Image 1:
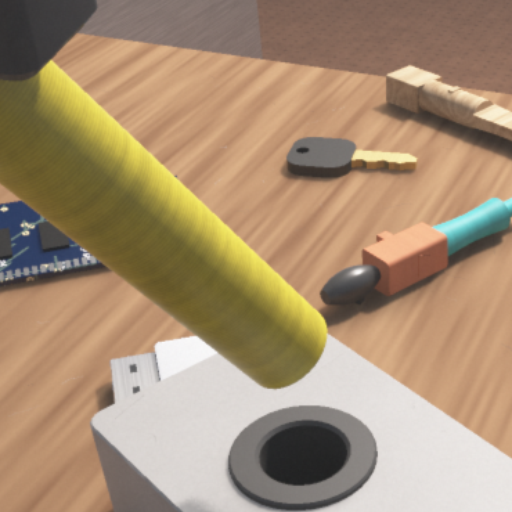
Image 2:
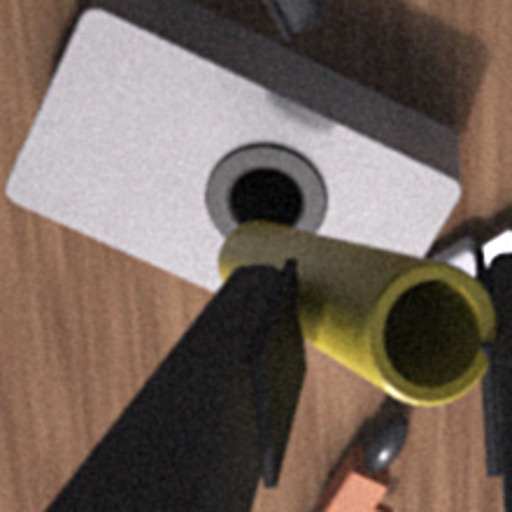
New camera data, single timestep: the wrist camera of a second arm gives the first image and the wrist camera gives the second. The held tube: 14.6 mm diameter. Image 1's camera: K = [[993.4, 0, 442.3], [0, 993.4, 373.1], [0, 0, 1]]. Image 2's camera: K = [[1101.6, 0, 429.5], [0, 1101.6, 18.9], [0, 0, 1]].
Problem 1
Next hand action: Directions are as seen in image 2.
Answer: Swing the held tube's tail end 11° left and 32° farther from the camera, pivoting on its tip. Shift the held tube 1.6 mm left and 0.5 mm closer to the camera. Then guide it straight in.
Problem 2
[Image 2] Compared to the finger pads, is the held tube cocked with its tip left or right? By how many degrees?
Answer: Left, 22°
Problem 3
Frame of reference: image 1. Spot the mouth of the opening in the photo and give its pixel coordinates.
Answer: (303, 451)
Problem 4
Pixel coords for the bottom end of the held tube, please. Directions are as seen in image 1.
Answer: (287, 347)
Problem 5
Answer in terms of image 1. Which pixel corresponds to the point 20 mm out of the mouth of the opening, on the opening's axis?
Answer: (293, 357)
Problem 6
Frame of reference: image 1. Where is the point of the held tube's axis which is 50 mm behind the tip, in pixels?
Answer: (46, 141)
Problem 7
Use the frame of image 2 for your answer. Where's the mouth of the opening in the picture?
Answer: (265, 201)
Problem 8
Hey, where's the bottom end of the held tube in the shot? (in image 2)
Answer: (256, 261)
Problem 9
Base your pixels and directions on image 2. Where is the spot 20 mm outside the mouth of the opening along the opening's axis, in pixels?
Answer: (249, 254)
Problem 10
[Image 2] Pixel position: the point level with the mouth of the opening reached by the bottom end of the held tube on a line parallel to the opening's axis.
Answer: (273, 205)
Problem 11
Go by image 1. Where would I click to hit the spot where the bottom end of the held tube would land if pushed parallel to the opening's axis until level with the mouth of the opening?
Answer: (297, 445)
